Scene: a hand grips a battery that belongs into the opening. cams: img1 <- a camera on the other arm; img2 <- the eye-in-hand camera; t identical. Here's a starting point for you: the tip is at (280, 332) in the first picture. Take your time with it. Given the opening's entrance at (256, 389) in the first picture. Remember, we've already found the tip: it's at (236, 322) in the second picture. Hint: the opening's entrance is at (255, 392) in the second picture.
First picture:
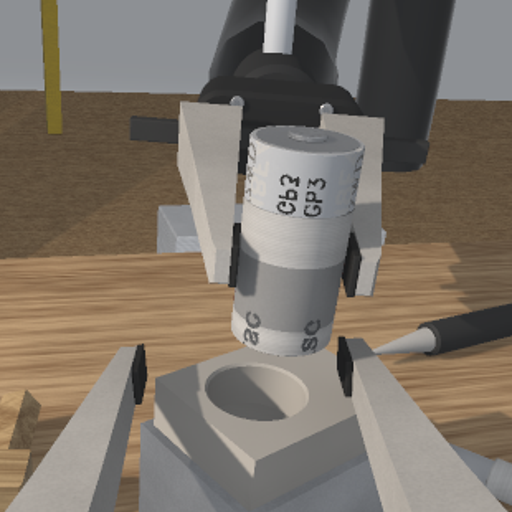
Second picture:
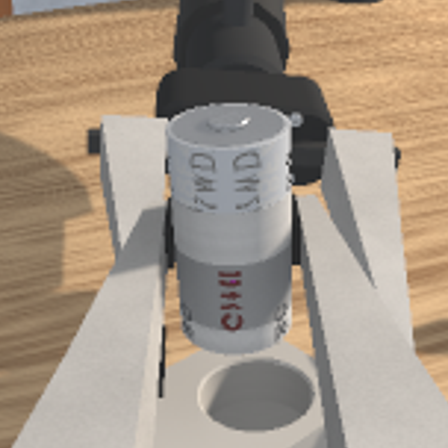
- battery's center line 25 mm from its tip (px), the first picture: (293, 242)
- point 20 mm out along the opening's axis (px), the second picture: (254, 326)
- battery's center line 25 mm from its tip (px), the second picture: (232, 229)
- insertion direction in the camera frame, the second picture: [0.05, 0.89, 0.45]
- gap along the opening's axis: 20 mm
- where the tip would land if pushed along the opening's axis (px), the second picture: (238, 388)
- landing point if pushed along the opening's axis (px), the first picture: (272, 395)
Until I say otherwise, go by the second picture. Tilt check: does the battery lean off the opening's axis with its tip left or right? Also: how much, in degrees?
0°
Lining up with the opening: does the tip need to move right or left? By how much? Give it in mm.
right, 4 mm
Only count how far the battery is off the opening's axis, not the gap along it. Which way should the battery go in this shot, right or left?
It should go right.
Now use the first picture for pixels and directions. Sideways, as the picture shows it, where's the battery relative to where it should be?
Too far right
